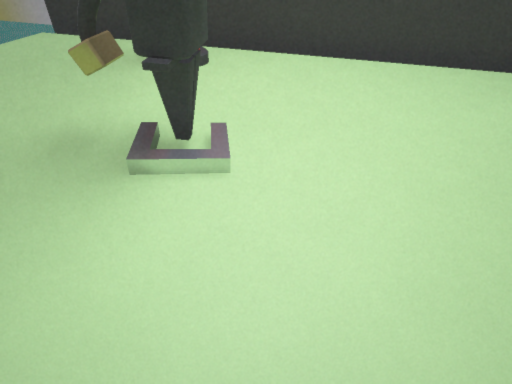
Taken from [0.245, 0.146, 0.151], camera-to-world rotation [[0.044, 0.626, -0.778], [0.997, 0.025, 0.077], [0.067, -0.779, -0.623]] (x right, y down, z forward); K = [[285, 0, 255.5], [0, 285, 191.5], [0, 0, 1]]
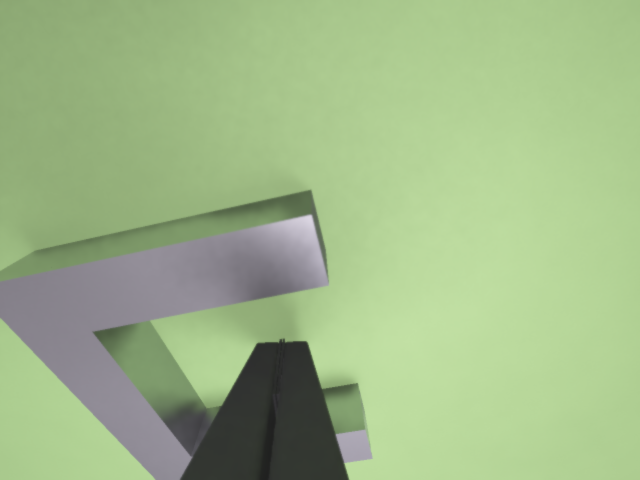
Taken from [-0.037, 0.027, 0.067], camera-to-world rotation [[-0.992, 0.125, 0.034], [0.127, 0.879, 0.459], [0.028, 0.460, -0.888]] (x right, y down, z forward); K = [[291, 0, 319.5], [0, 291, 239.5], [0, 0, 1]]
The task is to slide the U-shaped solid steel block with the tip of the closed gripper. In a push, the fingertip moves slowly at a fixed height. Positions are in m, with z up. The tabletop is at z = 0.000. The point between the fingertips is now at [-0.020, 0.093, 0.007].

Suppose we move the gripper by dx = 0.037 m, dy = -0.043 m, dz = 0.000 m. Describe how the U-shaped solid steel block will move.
It slides, and turns counterclockwise by about 20° (seen from above).
